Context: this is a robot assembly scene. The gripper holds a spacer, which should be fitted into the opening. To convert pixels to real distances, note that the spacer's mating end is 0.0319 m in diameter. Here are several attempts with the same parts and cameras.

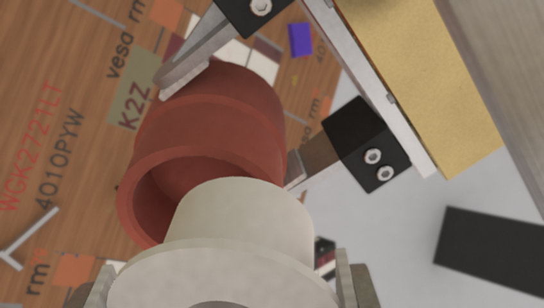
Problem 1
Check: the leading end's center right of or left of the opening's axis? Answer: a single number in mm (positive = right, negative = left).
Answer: 10.6

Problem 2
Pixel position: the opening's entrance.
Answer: [201, 214]

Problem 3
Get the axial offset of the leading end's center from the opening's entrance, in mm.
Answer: 9.9 mm

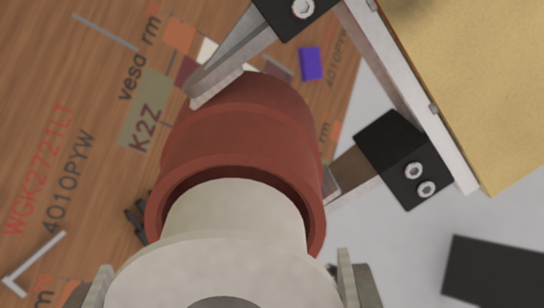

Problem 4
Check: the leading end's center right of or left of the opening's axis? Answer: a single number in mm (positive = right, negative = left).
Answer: 0.0

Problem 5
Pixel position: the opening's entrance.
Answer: [235, 230]

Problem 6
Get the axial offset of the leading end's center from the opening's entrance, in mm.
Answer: 1.4 mm

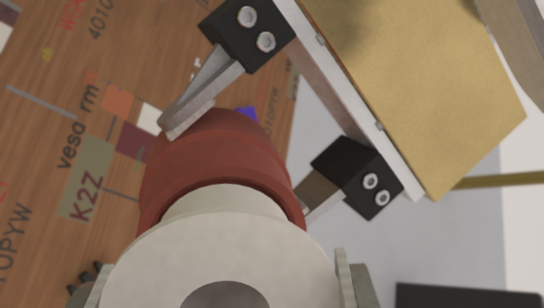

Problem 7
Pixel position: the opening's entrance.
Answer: [224, 244]

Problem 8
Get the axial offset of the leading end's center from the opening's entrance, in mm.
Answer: 5.6 mm

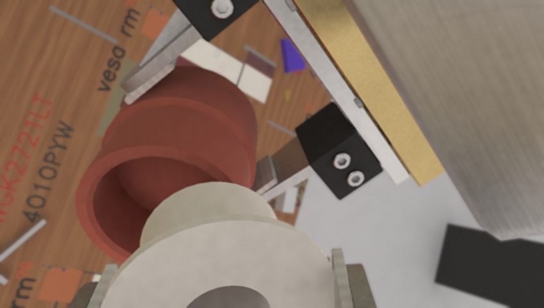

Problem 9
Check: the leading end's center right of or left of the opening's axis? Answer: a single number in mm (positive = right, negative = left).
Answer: 12.9

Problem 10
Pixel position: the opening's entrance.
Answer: [162, 217]

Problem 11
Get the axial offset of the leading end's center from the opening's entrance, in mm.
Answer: 9.3 mm

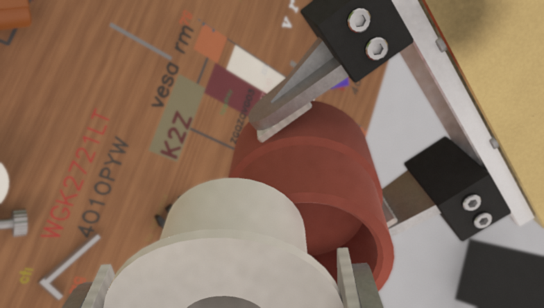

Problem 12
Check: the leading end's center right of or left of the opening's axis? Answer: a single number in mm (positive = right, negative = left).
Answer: -16.8

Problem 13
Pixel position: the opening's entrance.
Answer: [305, 262]

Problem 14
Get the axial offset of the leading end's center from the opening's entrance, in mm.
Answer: 0.7 mm

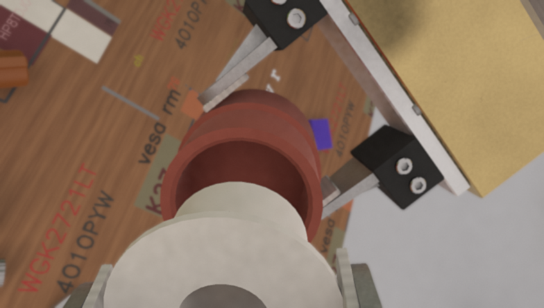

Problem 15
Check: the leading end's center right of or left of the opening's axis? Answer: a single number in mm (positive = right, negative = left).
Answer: 1.2

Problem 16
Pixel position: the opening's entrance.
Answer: [241, 206]

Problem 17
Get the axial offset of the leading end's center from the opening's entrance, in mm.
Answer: 12.7 mm
